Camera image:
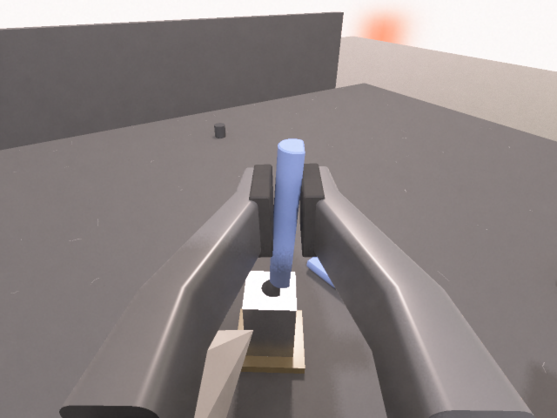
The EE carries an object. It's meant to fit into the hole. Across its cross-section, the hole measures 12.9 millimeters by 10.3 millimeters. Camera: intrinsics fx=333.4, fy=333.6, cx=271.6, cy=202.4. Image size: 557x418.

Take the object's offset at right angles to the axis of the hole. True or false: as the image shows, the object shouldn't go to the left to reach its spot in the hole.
False
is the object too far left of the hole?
no
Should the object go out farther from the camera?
Yes
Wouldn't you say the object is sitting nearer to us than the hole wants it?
Yes
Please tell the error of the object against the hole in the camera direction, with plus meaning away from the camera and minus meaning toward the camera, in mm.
-12.5 mm
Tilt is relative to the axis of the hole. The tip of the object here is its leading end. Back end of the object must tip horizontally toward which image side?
Left
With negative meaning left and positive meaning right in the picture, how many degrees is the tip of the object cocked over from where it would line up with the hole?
-3°
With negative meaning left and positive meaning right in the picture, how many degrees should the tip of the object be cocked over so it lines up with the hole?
3°
